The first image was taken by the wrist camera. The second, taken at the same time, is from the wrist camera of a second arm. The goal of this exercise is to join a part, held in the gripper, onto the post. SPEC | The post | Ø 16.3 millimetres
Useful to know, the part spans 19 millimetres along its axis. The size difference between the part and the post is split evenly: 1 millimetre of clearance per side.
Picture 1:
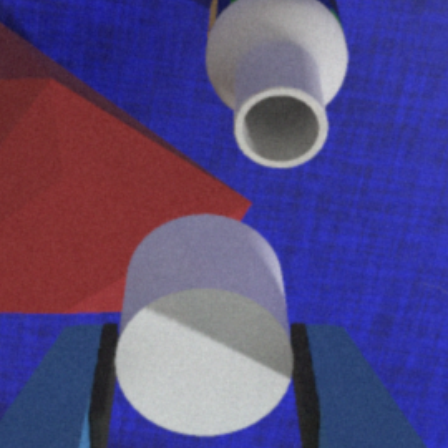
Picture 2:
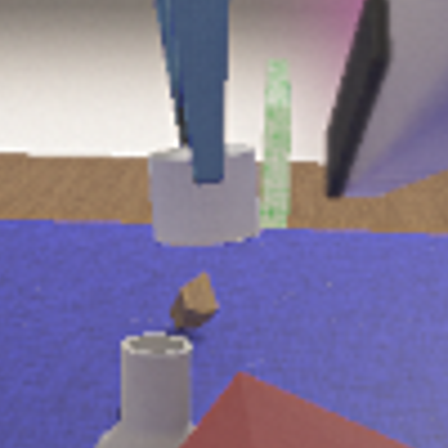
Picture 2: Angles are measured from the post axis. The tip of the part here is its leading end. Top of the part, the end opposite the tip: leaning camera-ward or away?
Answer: Away
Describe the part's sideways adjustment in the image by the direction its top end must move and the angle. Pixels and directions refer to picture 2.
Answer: Right, 6°
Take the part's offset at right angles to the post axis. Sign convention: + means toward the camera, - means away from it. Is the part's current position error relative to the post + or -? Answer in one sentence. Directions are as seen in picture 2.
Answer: The error is +.
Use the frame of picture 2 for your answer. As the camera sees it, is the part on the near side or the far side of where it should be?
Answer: the near side
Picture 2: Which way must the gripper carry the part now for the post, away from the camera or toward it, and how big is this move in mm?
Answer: Away from the camera, 11 mm.
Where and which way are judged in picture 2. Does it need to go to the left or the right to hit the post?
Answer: left
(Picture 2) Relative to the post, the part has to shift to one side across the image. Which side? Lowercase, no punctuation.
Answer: left
